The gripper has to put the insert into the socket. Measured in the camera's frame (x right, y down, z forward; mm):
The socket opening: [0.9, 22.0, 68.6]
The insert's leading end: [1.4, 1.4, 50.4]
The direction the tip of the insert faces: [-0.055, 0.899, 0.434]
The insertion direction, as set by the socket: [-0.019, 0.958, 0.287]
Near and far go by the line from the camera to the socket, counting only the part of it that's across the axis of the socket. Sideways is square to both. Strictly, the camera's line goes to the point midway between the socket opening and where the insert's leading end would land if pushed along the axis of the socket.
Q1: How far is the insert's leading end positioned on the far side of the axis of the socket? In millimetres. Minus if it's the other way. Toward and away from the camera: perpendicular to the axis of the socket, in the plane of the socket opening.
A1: -11.4
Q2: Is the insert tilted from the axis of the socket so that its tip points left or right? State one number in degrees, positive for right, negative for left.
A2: -2
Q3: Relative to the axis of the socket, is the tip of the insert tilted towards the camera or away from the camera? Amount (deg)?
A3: away, 9°
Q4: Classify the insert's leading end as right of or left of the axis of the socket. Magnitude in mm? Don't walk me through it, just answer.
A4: right, 0.4 mm
